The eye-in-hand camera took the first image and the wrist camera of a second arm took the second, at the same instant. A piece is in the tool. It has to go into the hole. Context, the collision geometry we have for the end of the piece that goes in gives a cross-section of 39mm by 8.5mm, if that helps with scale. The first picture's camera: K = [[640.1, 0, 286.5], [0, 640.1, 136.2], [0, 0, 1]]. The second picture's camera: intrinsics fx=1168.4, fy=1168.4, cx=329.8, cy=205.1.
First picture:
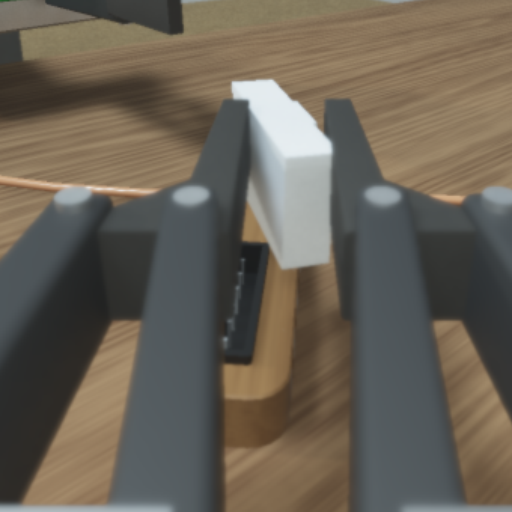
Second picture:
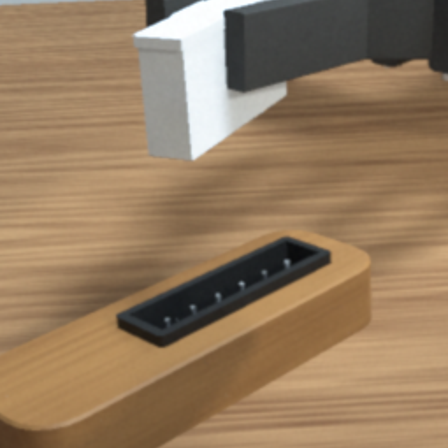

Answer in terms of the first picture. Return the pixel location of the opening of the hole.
(234, 290)

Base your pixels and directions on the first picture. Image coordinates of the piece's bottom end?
(275, 213)

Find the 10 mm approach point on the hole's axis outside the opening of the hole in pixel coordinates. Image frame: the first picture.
(234, 252)

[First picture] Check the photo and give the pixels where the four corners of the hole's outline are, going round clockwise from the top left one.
(227, 243), (262, 245), (243, 350), (199, 347)

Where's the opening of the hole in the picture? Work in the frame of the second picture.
(229, 281)

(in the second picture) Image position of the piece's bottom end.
(222, 124)

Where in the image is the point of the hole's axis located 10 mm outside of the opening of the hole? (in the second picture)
(225, 231)

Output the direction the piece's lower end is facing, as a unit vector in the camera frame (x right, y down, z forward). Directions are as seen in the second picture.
[0.03, 0.92, 0.38]

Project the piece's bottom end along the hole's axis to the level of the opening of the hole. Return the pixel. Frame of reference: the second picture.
(231, 250)

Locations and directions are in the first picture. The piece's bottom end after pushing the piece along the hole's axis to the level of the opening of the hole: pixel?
(272, 319)

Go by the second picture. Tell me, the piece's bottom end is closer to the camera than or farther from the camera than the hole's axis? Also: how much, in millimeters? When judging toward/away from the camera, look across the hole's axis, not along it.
13.5 mm farther

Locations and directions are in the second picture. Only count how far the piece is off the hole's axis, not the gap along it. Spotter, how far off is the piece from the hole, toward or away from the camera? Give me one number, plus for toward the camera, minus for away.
-13.5 mm

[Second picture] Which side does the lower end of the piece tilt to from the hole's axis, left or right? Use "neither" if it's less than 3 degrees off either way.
neither

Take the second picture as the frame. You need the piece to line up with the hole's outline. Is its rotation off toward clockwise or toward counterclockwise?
It's off toward counterclockwise.

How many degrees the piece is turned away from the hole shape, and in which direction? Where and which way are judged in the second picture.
20° counterclockwise

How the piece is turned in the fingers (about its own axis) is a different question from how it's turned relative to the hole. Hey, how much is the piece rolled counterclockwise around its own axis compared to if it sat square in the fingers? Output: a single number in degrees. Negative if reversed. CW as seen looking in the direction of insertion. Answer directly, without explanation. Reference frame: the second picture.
+16

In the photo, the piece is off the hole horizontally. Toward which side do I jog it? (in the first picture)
The left side

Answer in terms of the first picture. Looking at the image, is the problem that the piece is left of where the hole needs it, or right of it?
It's right of it.
